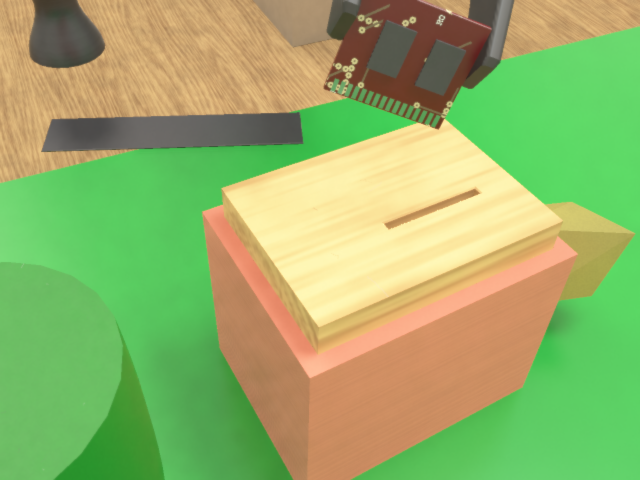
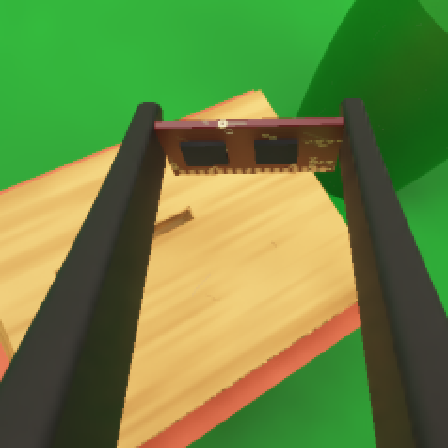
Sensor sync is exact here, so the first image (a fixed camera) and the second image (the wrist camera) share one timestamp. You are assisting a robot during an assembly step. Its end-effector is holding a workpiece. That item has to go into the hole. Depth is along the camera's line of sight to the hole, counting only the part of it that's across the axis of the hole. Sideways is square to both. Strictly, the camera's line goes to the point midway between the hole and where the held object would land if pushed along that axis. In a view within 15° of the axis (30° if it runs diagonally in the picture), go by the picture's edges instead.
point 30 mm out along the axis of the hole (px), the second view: [154, 193]
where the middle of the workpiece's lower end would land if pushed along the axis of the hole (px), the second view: [208, 235]
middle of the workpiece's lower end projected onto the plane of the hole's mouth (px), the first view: [370, 212]
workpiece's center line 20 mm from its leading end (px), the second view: [251, 140]
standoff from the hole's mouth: 39 mm
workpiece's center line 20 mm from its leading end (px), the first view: [413, 42]
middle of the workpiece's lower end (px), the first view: [381, 108]
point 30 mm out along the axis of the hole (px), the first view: [448, 129]
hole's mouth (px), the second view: [128, 243]
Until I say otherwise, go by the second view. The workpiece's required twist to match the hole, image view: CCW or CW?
CCW
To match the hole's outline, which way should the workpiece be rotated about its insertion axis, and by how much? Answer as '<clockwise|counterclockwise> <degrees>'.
counterclockwise 31
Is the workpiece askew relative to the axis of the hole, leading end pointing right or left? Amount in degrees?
12 degrees right
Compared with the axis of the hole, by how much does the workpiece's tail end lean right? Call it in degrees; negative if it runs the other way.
-12
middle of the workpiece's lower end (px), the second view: [254, 170]
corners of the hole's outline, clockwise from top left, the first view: [383, 222], [475, 187], [480, 192], [389, 228]
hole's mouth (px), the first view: [433, 207]
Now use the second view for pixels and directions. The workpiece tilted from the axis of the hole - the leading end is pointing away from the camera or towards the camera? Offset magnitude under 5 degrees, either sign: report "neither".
away
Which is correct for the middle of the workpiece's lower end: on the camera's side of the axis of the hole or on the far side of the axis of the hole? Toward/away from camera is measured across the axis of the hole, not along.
far side
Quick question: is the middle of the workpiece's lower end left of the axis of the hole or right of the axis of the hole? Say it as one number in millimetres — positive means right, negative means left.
16
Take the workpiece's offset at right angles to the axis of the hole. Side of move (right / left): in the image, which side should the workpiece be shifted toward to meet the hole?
Left
